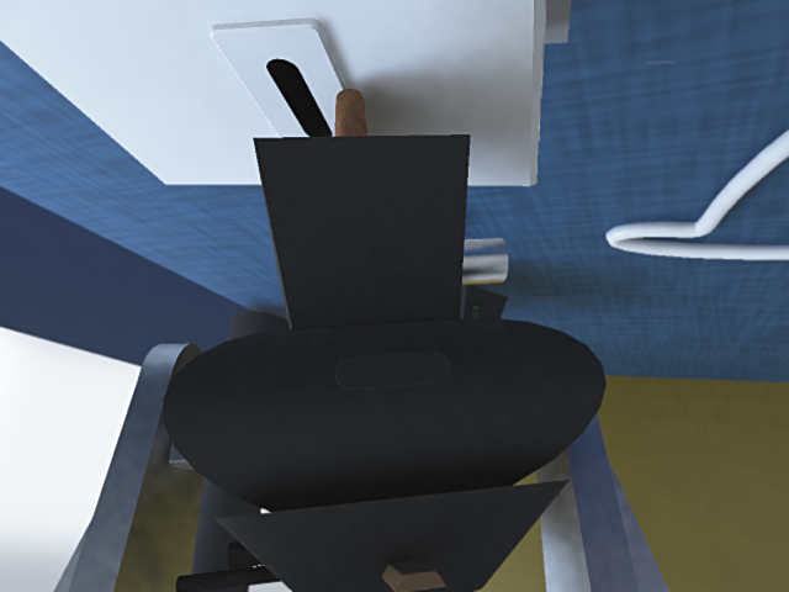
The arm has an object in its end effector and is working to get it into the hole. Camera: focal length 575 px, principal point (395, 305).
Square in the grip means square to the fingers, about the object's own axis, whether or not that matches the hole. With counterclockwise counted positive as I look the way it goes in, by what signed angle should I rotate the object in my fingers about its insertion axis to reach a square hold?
9°

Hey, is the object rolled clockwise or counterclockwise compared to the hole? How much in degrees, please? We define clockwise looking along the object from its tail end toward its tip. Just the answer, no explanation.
Clockwise, 19°

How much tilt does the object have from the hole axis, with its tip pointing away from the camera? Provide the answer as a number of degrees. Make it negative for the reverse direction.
5

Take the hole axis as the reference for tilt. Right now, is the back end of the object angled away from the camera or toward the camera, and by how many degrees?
Toward the camera, 5 degrees

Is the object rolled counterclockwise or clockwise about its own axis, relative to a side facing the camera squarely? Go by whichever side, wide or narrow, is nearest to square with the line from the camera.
Clockwise

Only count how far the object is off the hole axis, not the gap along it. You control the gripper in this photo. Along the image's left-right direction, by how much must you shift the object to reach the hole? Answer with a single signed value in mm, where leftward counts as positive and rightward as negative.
+8.3 mm

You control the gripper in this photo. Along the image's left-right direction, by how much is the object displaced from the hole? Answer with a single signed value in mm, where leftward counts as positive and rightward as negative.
-8.3 mm

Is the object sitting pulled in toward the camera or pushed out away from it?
Pushed out away from the camera, 2.2 mm.

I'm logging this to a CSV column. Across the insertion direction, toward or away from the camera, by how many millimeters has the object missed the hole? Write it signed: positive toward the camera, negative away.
-2.2

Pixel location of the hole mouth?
(302, 103)

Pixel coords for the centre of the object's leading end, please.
(347, 127)

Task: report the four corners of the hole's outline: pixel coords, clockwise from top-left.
(261, 60), (293, 58), (336, 139), (309, 139)

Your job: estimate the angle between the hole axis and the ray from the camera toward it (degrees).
56°

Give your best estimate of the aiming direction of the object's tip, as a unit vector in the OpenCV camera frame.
[-0.10, -0.94, 0.32]

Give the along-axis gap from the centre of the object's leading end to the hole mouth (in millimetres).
1.1 mm

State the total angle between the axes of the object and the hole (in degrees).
13°
